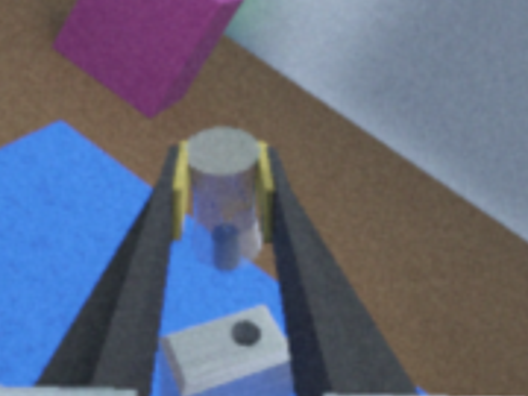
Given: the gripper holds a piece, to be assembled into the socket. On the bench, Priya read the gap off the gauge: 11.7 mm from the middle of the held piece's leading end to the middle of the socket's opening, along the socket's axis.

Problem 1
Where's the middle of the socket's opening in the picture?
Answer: (245,333)

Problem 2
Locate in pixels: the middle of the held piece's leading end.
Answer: (226,261)

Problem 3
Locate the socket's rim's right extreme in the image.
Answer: (261,334)

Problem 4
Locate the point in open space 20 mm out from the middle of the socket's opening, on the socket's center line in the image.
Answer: (249,267)

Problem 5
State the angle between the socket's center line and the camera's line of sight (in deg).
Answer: 41°

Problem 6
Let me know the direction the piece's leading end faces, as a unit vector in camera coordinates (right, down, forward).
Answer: [0.04, 0.88, 0.47]

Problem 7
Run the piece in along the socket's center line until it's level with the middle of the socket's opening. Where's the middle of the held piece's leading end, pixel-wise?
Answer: (225,298)

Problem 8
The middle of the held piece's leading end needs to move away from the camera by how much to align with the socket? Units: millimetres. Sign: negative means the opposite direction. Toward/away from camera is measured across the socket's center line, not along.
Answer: -10

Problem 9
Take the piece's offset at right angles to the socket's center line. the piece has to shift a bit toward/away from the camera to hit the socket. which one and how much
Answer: toward, 10 mm

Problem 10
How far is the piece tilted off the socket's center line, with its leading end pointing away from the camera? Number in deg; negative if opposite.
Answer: +3

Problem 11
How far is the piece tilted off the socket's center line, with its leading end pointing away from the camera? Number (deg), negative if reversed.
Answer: +3

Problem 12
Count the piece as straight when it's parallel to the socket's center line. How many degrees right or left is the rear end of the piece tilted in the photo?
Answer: 3° left.
